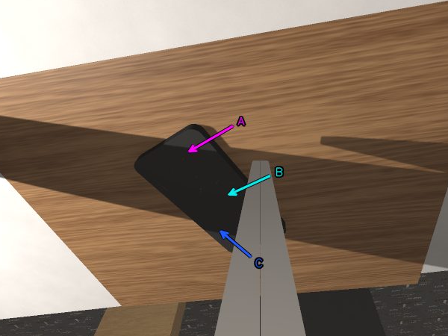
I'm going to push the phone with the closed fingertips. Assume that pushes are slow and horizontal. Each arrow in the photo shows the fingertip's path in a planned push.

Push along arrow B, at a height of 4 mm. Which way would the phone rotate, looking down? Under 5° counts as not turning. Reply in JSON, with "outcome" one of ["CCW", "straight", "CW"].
{"outcome": "straight"}
